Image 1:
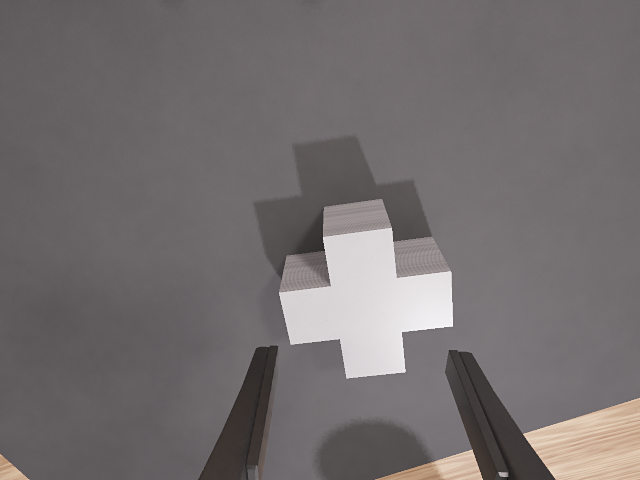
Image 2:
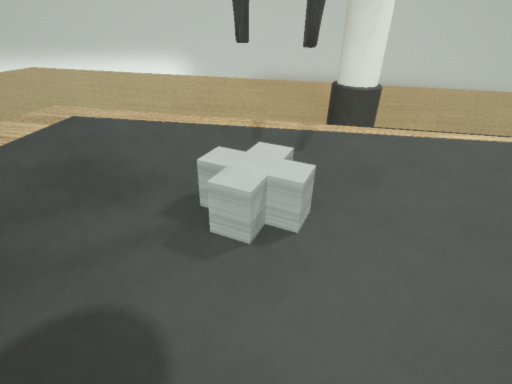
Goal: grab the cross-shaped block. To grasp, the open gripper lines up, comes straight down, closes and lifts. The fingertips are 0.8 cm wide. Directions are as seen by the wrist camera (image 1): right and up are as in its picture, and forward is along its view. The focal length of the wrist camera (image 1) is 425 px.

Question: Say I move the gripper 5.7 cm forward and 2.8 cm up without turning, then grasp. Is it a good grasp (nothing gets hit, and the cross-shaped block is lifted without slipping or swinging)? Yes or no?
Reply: No
